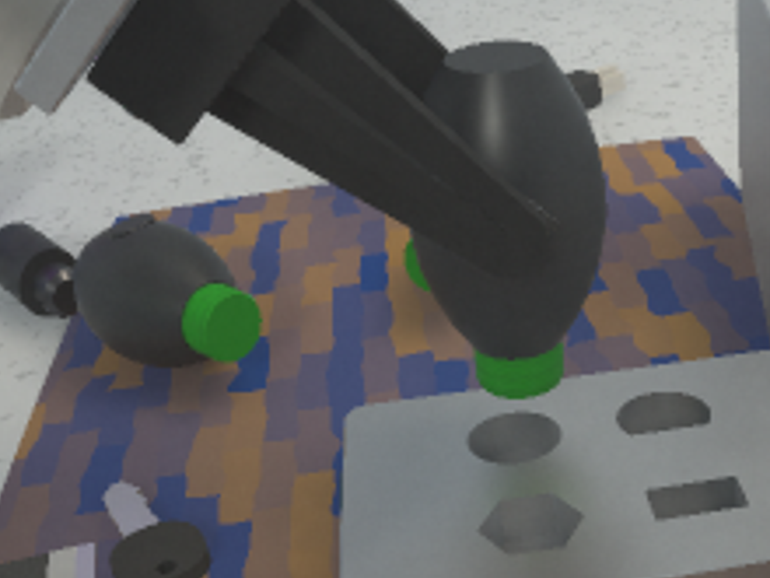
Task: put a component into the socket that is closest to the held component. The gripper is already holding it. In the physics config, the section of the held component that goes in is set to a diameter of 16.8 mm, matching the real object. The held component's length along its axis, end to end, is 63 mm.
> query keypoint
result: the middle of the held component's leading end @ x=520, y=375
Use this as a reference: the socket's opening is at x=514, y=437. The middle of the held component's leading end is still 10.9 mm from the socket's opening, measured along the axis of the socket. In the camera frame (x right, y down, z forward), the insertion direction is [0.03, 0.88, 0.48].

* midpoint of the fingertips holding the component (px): x=526, y=203
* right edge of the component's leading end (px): x=562, y=371
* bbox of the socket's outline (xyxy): [467, 412, 561, 463]
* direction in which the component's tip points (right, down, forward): [0.00, 0.85, 0.52]
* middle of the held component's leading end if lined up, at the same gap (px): x=508, y=388
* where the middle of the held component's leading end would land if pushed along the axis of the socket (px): x=526, y=424
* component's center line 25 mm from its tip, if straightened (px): x=507, y=255

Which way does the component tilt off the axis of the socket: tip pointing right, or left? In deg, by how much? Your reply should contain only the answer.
1° left

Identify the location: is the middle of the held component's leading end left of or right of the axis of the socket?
right

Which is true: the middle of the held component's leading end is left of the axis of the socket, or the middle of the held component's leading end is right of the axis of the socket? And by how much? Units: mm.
2.6 mm right

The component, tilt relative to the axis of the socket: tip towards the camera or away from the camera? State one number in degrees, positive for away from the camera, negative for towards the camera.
3

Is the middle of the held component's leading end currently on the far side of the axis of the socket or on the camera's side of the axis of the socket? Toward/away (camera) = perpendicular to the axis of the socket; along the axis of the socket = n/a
far side

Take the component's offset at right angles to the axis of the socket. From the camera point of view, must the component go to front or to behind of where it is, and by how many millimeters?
To front, 4.1 mm
